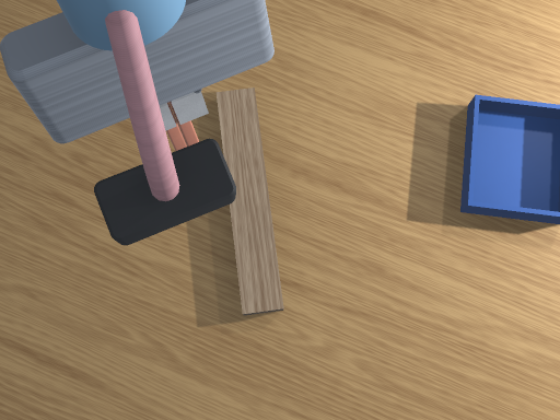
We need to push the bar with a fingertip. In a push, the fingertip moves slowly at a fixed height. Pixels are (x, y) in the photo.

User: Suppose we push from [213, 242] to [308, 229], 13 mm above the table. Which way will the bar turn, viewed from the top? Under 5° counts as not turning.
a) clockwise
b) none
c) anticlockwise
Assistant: c
